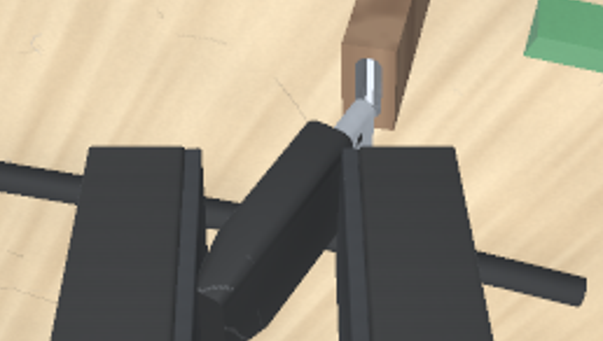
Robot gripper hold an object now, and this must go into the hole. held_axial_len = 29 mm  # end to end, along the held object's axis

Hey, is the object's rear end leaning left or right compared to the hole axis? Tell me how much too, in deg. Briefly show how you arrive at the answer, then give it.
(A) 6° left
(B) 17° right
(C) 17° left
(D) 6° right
Tip at (364, 126)
20 mm back along its center line: (261, 256)
If it were straight, that would be at (320, 273)
The difference has a component of 61.2 px left
At about 10.45 px/mm, that's 61.2 / 10.45 = 5.9 mm
Its rear end leans asin(5.9 / 20) = 17° that way, so its tip points right
Answer: C
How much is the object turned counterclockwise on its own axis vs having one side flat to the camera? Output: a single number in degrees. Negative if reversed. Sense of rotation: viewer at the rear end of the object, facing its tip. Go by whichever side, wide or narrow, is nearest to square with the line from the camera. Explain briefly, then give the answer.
Across its tip, its midline runs from (353, 121) to (374, 130)
Square to the camera, that would run from (354, 118) to (373, 133)
So it's rolled about 22° counterclockwise
Answer: 22
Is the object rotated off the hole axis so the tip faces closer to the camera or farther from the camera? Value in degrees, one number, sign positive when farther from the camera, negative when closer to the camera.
-4
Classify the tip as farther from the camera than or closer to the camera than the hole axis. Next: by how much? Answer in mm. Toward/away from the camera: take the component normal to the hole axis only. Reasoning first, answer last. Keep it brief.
Tip at (364, 126), hole at (368, 88)
Gap along the axis ≈ 3.4 mm
Pushed straight in, it lands at (370, 103)
Its miss has a component of 13.6 px farther from the camera
Scale that way ≈ 6.66 px/mm
Offset = 13.6 / 6.66 = 2.0 mm
Answer: 2.0 mm farther
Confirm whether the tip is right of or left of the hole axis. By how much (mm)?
0.7 mm right
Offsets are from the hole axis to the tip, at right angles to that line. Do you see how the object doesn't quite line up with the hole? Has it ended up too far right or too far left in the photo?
It's ended up too far right.
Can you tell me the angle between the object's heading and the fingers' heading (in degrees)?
32
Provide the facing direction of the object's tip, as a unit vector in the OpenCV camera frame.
[0.53, -0.66, 0.53]
